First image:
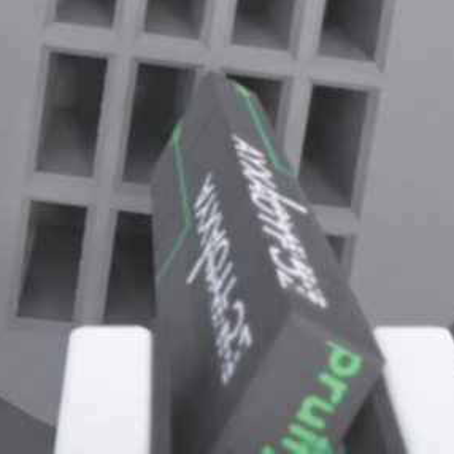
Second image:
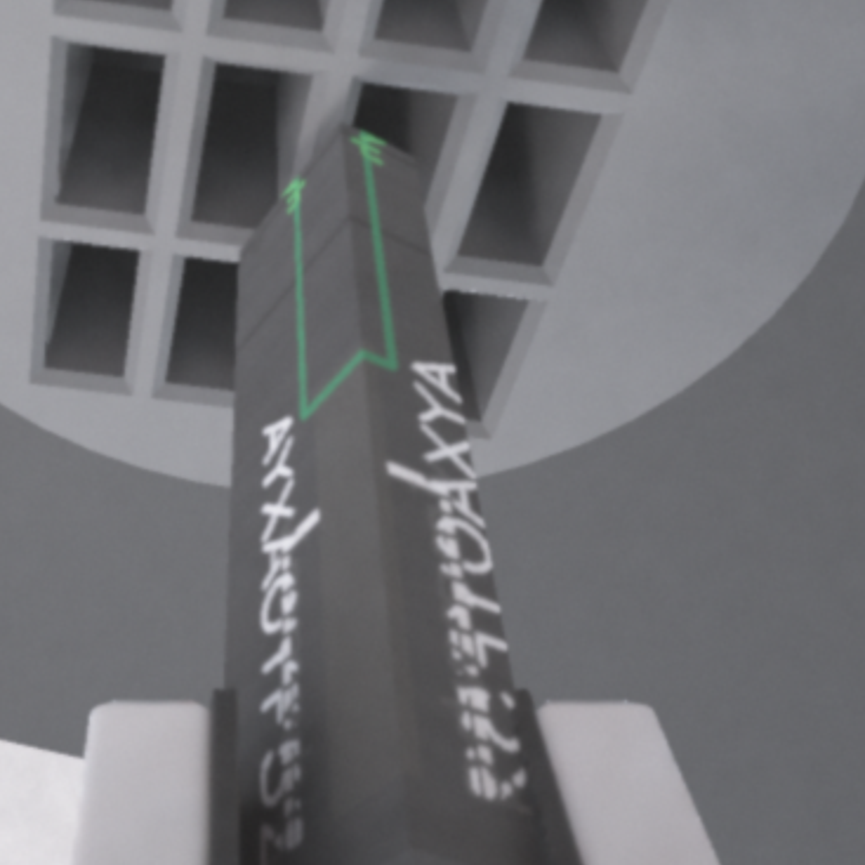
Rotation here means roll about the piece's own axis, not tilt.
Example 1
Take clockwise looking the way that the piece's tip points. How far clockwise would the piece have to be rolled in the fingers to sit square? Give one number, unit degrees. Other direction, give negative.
-29.3

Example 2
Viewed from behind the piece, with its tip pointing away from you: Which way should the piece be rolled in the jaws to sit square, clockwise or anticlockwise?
anticlockwise

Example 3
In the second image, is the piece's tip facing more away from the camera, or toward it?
away
